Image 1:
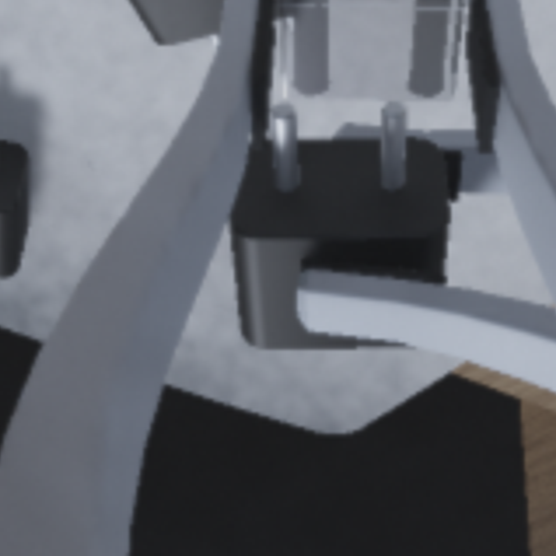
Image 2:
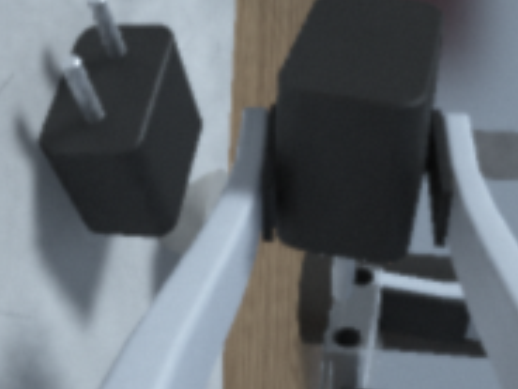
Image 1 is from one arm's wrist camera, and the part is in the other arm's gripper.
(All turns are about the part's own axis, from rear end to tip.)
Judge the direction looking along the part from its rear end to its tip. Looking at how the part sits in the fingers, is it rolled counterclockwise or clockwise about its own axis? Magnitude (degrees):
clockwise, 11°
